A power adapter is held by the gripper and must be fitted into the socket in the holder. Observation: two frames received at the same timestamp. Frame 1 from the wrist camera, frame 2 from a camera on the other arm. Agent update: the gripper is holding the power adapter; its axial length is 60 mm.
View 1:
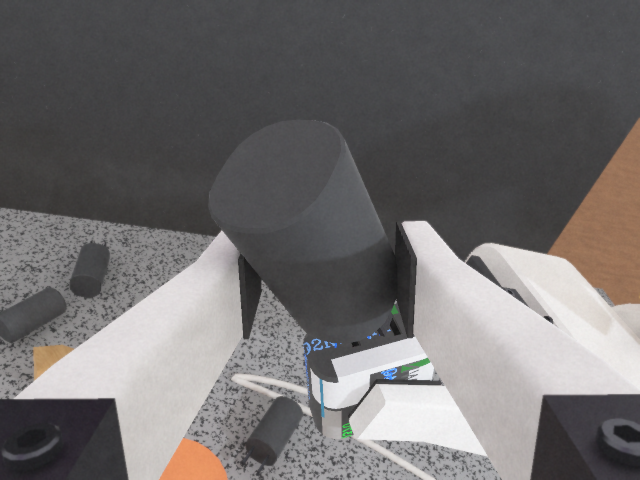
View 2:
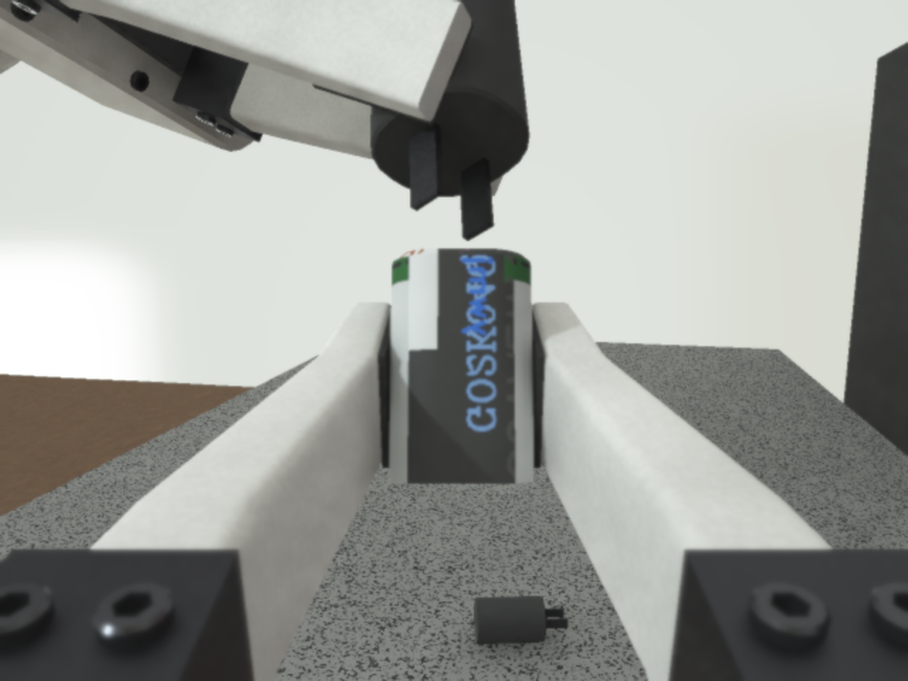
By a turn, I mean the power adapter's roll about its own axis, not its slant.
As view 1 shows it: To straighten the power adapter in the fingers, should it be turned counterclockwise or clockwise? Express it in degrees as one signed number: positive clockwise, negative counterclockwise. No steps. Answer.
-24

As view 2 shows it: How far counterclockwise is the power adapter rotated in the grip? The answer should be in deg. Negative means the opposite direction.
24

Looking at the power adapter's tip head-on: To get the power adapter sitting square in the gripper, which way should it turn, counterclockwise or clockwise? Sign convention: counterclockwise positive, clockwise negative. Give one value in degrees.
-24

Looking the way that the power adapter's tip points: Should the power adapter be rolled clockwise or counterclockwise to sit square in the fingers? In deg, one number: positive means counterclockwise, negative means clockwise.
24
